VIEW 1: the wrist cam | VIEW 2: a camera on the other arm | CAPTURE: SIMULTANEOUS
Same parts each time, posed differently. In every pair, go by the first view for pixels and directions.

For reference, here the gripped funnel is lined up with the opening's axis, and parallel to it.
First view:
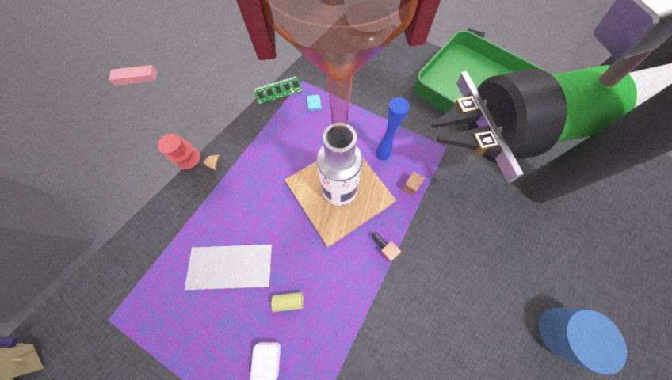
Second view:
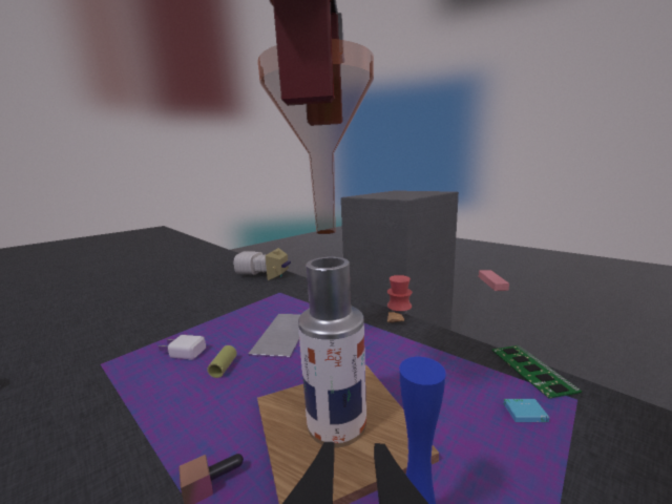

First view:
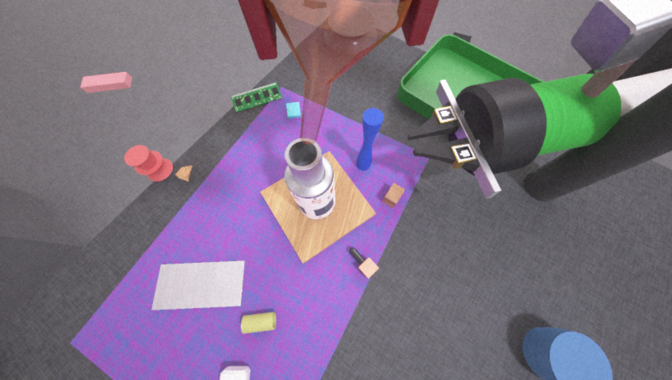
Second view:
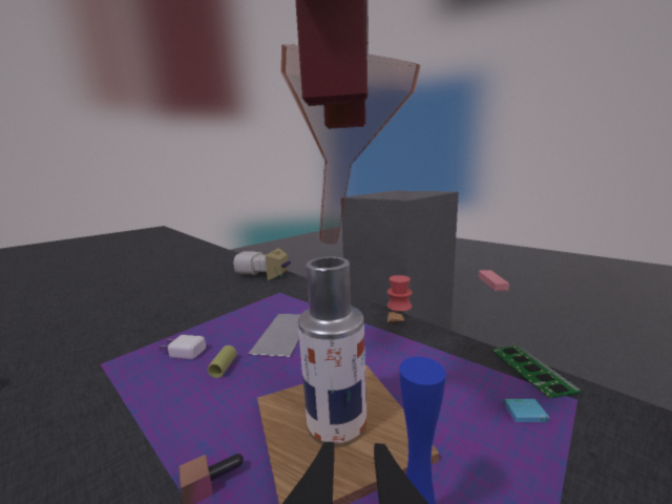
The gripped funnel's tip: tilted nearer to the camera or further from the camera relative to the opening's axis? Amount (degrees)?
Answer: Nearer, 9°

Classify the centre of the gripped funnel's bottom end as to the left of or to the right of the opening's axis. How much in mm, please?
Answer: Right, 7 mm

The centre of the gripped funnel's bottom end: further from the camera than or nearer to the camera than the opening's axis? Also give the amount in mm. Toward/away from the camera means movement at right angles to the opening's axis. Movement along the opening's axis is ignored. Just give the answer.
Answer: Further, 1 mm
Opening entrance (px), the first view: (302, 153)
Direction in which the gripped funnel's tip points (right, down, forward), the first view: [-0.23, 0.55, 0.81]

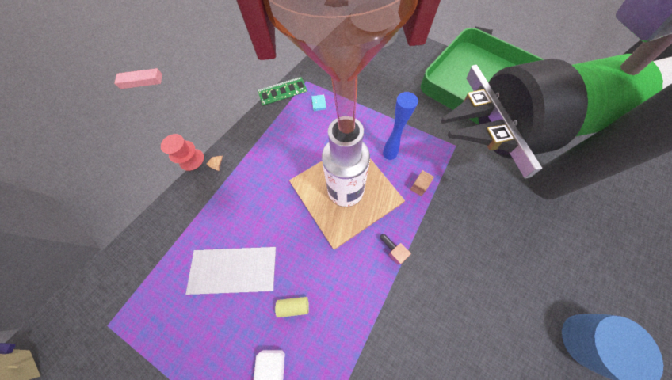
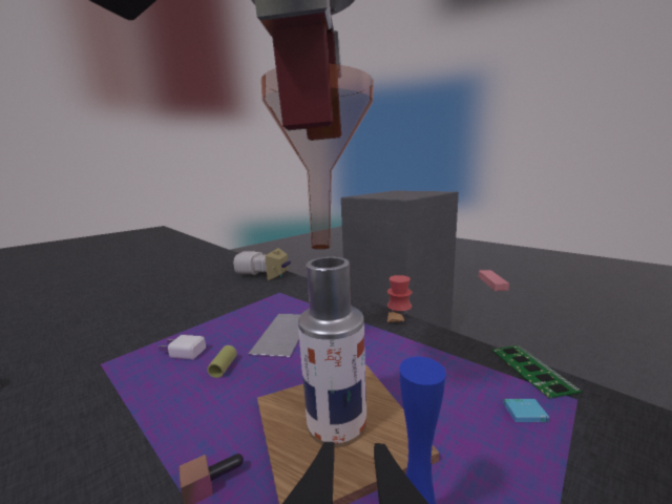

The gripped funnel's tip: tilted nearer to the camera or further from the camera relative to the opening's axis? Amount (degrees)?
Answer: Nearer, 2°

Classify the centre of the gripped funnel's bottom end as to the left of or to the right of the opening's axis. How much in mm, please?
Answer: Right, 1 mm

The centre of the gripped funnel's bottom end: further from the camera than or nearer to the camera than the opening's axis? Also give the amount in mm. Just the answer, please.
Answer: Nearer, 4 mm
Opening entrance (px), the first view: (345, 130)
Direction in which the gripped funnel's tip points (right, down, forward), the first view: [0.05, 0.42, 0.91]

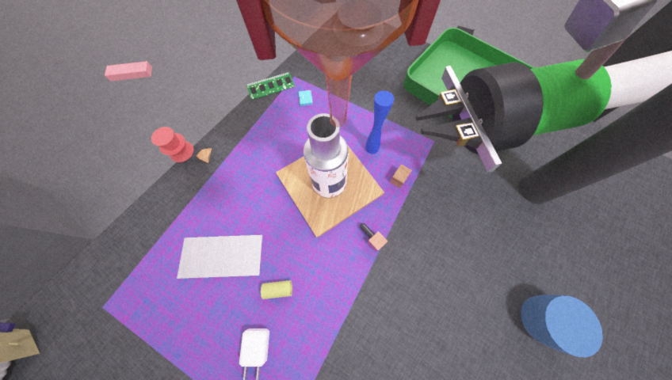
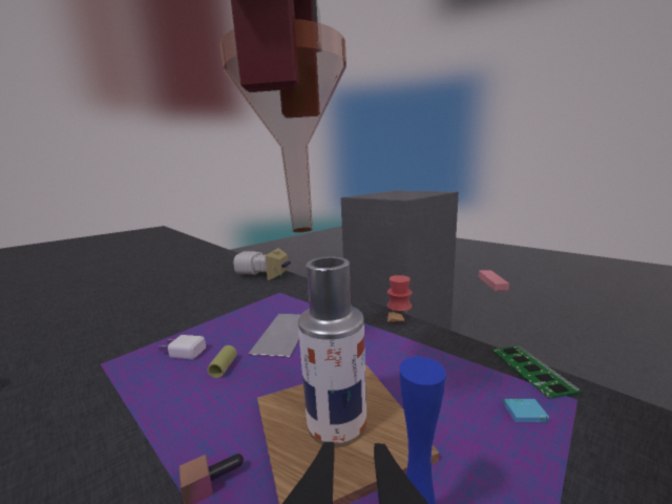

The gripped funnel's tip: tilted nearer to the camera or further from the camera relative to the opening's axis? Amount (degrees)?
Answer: Further, 1°

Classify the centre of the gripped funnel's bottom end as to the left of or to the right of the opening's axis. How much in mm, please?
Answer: Right, 12 mm

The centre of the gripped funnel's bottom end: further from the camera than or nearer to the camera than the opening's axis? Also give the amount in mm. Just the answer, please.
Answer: Nearer, 12 mm
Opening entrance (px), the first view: (323, 126)
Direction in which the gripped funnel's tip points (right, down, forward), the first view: [-0.01, 0.34, 0.94]
